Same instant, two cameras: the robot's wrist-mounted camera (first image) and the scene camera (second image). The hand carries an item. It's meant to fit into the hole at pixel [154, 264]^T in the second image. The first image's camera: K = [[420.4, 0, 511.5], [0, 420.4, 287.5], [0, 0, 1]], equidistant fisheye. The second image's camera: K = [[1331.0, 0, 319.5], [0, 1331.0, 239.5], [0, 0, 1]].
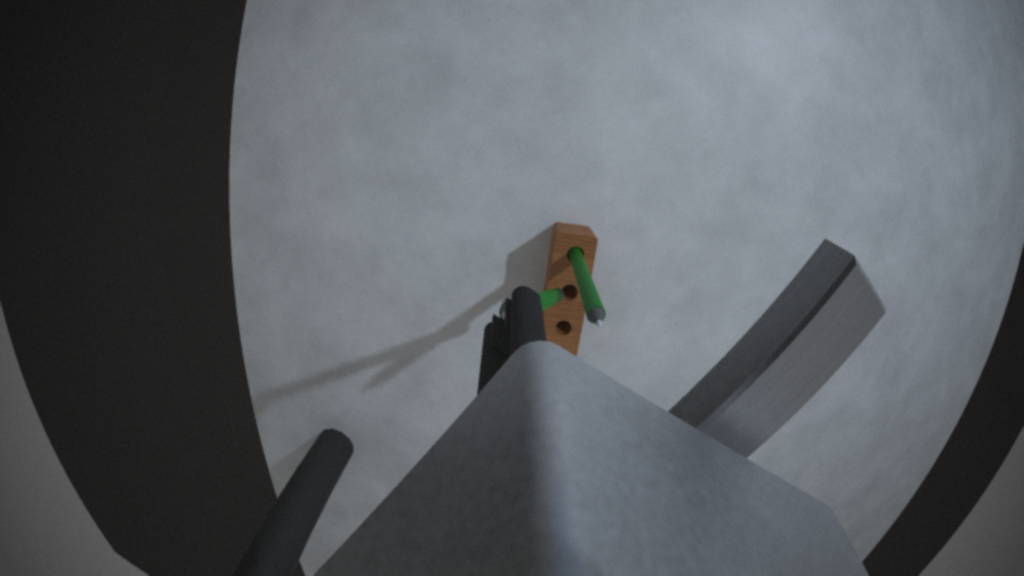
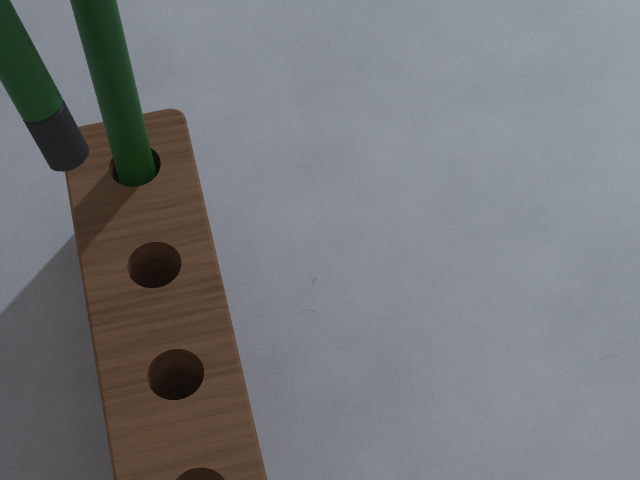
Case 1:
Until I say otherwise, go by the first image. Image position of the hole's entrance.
(569, 292)
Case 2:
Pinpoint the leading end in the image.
(557, 294)
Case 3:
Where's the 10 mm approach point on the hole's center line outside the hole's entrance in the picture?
(570, 297)
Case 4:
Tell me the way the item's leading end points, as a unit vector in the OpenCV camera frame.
[0.21, -0.03, 0.98]
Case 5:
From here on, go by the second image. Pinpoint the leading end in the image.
(70, 159)
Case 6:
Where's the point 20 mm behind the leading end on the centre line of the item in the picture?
(30, 87)
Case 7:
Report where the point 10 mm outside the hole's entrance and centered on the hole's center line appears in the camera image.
(148, 241)
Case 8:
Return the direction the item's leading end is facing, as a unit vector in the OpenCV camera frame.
[0.27, 0.68, 0.68]
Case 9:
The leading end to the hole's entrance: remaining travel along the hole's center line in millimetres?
33.5 mm
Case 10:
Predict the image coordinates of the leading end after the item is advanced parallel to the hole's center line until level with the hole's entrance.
(97, 244)
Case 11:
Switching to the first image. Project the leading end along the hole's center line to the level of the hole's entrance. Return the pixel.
(555, 279)
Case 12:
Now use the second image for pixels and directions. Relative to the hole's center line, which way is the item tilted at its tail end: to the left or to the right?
Left
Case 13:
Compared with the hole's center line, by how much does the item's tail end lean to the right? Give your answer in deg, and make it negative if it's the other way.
-10
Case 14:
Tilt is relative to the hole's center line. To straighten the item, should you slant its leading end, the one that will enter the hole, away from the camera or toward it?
away
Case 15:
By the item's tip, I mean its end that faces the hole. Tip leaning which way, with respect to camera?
Toward the camera.
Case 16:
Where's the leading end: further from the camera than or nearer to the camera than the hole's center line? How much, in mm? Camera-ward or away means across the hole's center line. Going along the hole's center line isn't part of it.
9.7 mm further
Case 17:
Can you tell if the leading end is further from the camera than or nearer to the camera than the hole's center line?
Further
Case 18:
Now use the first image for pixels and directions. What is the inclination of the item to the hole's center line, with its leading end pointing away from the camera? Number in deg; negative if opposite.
+18
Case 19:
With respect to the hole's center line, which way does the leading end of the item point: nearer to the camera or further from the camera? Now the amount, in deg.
18° further
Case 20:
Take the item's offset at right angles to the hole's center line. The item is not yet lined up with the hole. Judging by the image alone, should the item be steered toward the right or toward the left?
Toward the right
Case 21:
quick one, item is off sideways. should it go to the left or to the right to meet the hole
to the right
